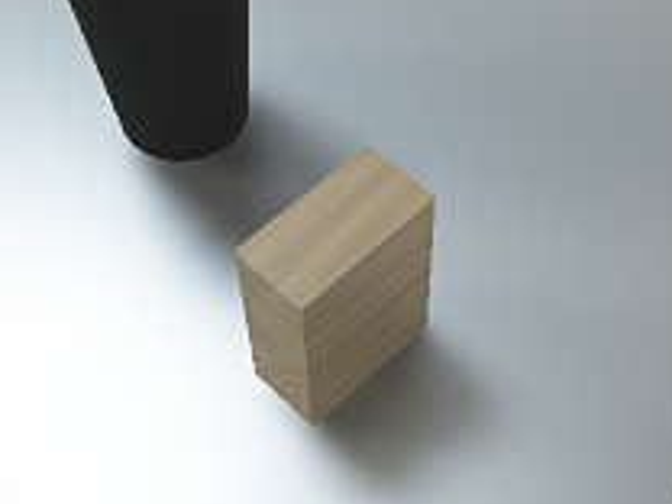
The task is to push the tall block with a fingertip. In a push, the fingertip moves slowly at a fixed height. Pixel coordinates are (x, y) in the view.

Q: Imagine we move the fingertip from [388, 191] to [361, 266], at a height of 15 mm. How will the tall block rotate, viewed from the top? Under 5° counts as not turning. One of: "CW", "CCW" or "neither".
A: neither
